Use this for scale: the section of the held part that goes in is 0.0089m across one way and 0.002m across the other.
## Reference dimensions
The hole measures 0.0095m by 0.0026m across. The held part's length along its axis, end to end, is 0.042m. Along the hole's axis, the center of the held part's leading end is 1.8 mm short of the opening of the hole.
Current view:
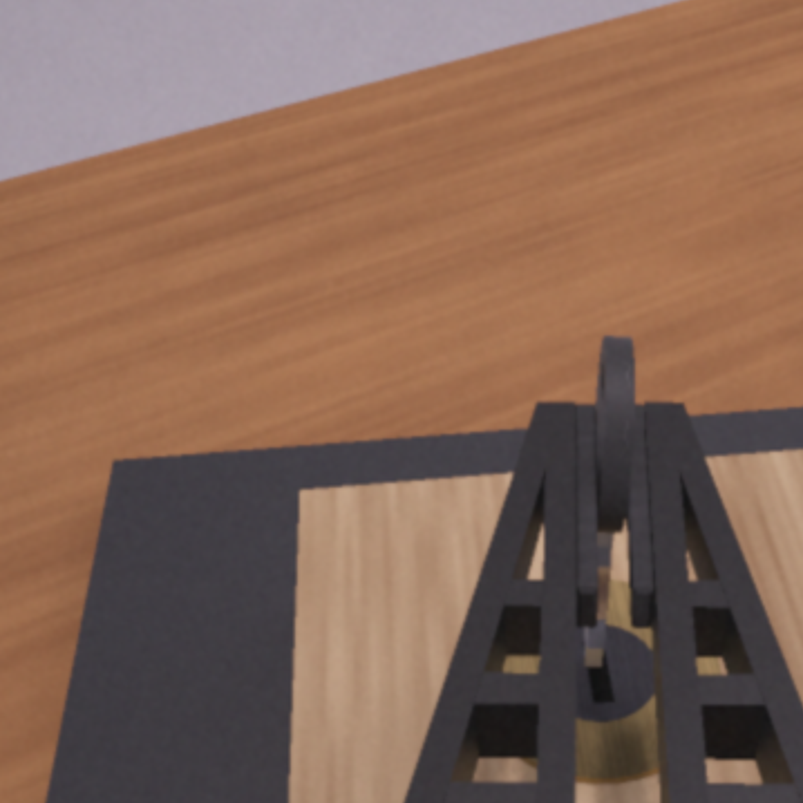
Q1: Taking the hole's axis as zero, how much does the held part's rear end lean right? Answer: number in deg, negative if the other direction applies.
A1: 2

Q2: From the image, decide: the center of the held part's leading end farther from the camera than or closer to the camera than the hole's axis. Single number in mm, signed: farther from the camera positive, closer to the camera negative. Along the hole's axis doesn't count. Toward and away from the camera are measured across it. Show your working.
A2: Tip at [592, 659], hole at [598, 671]
Gap along the axis ≈ 1.8 mm
Pushed straight in, it lands at [592, 668]
Its miss has a component of 2.2 px farther from the camera
Scale that way ≈ 6.57 px/mm
Offset = 2.2 / 6.57 = 0.3 mm
=> 0.3

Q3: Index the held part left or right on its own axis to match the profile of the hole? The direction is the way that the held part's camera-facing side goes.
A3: right

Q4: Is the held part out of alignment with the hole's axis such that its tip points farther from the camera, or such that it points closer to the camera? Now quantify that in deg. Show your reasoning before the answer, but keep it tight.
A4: Tip at [592, 659]
30 mm back along its center line: [611, 444]
If it were straight, that would be at [600, 484]
The difference has a component of 47.1 px farther from the camera
At about 6.28 px/mm, that's 47.1 / 6.28 = 7.5 mm
Its rear end leans asin(7.5 / 30) = 14° that way, so its tip points closer to the camera
=> closer, 14°
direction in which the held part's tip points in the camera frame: [-0.06, 0.89, 0.45]
